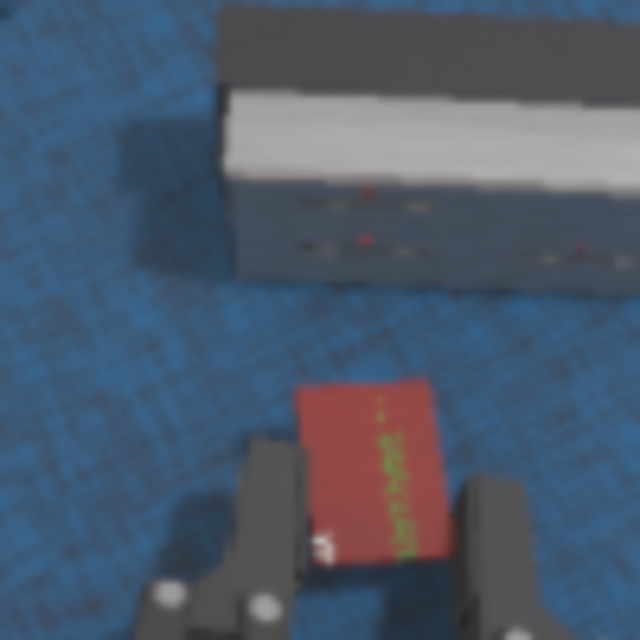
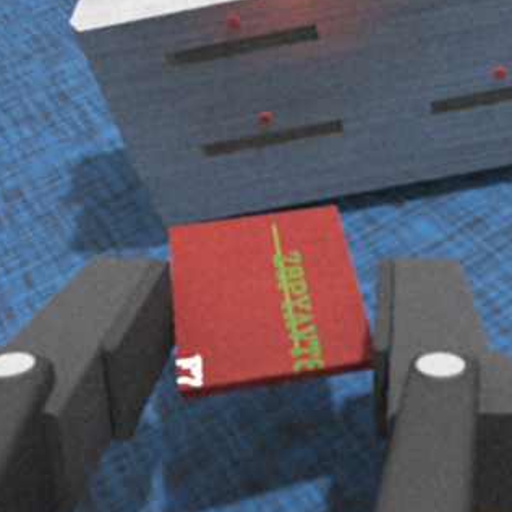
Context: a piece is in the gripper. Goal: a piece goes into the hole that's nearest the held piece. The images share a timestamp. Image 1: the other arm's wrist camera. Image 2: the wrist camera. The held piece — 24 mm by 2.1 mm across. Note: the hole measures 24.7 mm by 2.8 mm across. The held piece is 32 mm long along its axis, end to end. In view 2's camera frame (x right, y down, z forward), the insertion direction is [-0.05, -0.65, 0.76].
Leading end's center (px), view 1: (361, 385)
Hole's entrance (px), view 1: (364, 249)
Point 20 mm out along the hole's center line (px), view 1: (361, 349)
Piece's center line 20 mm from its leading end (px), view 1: (376, 493)
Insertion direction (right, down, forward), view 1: [0.04, -0.91, 0.42]
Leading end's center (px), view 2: (253, 221)
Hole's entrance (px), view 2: (272, 139)
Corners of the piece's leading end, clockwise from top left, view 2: (168, 226), (335, 204), (336, 216), (170, 238)
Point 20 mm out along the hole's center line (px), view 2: (265, 209)
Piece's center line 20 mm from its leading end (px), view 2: (269, 313)
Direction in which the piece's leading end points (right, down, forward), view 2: [-0.22, -0.64, 0.74]
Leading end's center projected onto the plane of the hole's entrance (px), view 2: (265, 114)
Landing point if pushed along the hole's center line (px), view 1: (366, 237)
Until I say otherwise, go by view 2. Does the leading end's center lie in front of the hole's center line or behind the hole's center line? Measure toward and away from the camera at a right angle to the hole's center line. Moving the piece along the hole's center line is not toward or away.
In front
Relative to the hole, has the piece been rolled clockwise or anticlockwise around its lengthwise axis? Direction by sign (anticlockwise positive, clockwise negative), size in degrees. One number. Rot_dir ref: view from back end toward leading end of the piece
-11
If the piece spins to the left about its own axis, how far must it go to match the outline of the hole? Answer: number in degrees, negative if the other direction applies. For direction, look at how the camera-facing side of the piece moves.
11
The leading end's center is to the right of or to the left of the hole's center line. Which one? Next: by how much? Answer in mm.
1.5 mm left
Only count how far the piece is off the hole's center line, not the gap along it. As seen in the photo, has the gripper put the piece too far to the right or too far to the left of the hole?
It has put it too far to the left.
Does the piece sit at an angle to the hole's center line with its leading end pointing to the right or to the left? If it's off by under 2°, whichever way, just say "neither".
Left
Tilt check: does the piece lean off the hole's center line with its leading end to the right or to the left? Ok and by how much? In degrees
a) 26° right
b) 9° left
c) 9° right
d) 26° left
b
